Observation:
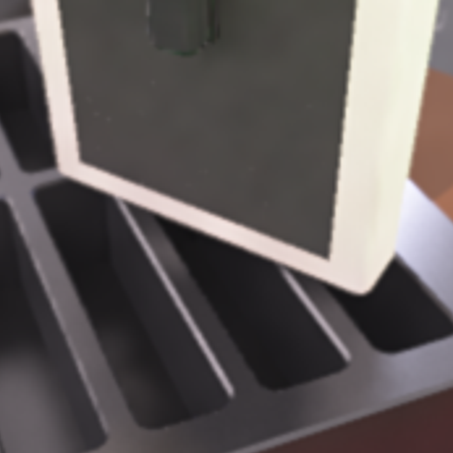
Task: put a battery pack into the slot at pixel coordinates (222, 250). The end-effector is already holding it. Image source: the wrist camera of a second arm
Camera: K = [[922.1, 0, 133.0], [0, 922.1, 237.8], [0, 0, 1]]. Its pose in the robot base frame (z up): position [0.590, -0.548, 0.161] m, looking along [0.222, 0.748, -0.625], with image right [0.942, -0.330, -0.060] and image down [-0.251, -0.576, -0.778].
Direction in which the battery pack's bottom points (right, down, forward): [0.07, 0.73, 0.68]
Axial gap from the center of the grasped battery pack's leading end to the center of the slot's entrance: 3.6 mm
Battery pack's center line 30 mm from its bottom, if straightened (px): (214, 67)
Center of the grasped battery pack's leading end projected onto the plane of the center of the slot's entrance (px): (215, 222)

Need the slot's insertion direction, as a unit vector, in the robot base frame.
[0.00, 0.00, -1.00]

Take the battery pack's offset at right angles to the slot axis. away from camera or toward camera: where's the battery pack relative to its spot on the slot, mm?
away from camera, 8.7 mm

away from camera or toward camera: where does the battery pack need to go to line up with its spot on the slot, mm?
toward camera, 8.7 mm

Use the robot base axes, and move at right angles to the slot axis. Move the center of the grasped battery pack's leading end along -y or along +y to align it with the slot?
-y

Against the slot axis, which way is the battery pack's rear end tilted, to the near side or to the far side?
Near side

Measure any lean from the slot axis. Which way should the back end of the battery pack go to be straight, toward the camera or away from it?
Away from the camera, by 4°.

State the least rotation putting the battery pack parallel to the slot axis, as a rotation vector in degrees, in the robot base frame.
[-4, 2, 0]

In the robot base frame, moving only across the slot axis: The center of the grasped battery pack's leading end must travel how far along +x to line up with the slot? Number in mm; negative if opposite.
-2.2

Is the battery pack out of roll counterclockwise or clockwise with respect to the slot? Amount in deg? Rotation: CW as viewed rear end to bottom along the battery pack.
Counterclockwise, 35 deg

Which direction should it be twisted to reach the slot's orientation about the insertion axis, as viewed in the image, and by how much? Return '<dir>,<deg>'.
clockwise,35
